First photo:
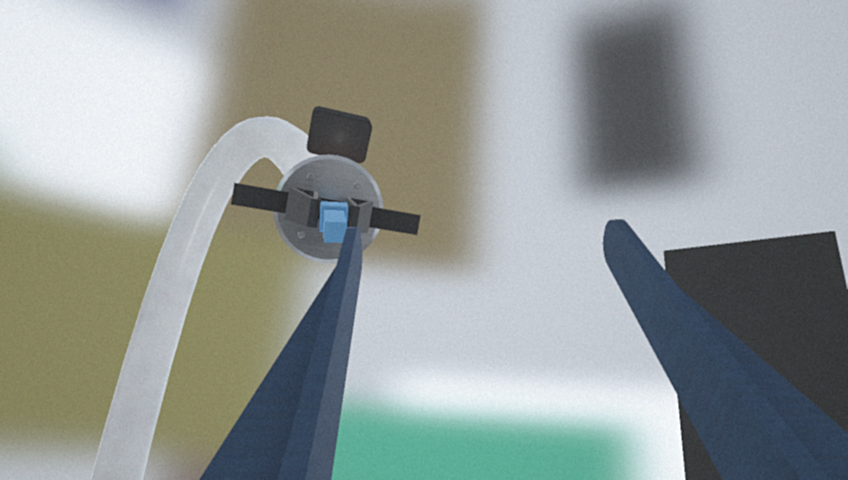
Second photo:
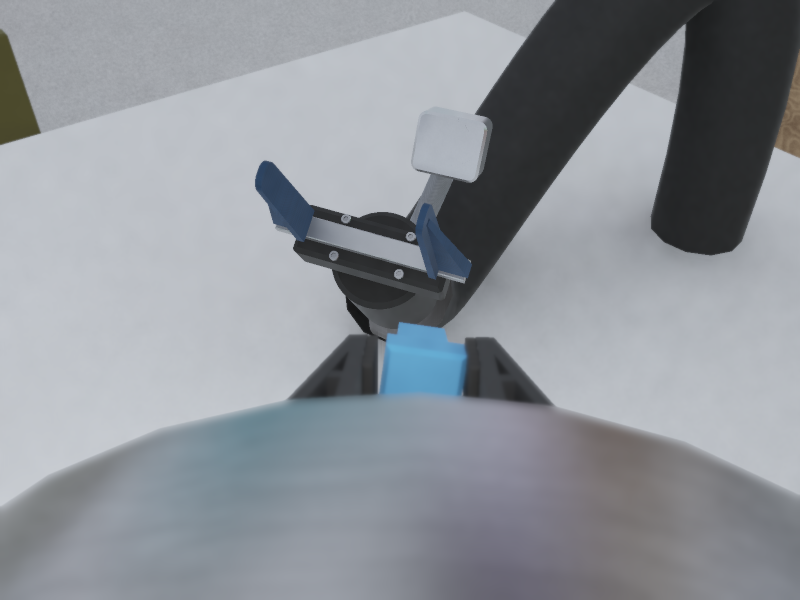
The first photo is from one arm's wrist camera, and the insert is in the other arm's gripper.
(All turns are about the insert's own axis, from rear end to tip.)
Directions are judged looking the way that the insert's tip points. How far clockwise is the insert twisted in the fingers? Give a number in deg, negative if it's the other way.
7
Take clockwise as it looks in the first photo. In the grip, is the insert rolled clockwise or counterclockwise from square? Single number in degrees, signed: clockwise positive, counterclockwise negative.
-7
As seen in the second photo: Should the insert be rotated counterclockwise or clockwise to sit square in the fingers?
counterclockwise
